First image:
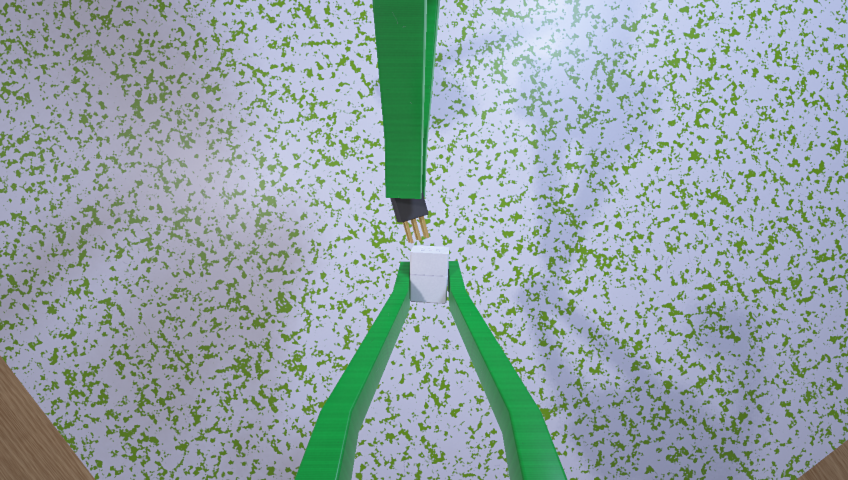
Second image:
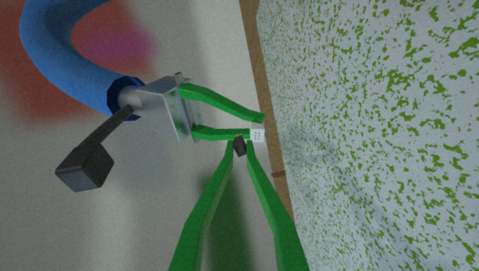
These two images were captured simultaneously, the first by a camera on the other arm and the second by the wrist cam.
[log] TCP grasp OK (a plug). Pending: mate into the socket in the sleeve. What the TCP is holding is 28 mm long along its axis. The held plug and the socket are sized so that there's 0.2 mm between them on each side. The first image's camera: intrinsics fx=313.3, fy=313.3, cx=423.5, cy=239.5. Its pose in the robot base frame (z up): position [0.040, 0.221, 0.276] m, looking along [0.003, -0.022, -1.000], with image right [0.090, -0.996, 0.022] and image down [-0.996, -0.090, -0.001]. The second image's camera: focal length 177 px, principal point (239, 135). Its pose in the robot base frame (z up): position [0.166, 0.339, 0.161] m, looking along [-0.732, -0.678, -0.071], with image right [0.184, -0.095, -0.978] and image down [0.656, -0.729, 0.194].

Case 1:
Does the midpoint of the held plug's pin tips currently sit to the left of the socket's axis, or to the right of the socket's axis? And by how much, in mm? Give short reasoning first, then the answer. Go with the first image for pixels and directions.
Leading end at (418, 240), socket at (430, 249)
Gap along the axis ≈ 7.9 mm
Pushed straight in, it lands at (418, 258)
Its miss has a component of 11.7 px to the left
Scale that way ≈ 2.27 px/mm
Offset = 11.7 / 2.27 = 5.2 mm
Answer: Left, 5.2 mm

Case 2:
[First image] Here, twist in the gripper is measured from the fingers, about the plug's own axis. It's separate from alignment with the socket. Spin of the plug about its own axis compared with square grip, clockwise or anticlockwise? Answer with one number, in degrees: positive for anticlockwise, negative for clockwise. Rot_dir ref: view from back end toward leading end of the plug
25

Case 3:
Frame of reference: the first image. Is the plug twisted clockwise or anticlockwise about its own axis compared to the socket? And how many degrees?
Anticlockwise, 25°

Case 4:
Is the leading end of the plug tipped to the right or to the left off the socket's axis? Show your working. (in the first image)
Leading end at (418, 240)
10 mm back along its center line: (412, 216)
If it were straight, that would be at (419, 215)
The difference has a component of 7.3 px to the left
At about 2.48 px/mm, that's 7.3 / 2.48 = 2.9 mm
Its back end leans asin(2.9 / 10) = 17° that way, so its leading end points to the right
Answer: Right

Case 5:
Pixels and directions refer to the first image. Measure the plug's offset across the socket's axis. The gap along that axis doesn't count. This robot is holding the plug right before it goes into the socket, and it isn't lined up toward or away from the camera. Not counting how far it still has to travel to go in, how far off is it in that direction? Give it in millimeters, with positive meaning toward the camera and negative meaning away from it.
+16.9 mm

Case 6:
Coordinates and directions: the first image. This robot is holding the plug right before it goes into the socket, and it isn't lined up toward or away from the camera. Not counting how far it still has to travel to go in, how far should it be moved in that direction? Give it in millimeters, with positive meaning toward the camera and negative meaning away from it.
-16.9 mm
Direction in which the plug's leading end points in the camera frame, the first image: [0.27, 0.95, 0.16]
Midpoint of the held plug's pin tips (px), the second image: (240, 137)
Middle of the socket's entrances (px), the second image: (257, 135)
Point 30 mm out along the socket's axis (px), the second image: (258, 157)
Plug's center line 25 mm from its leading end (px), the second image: (239, 149)
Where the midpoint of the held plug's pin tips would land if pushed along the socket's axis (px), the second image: (240, 132)
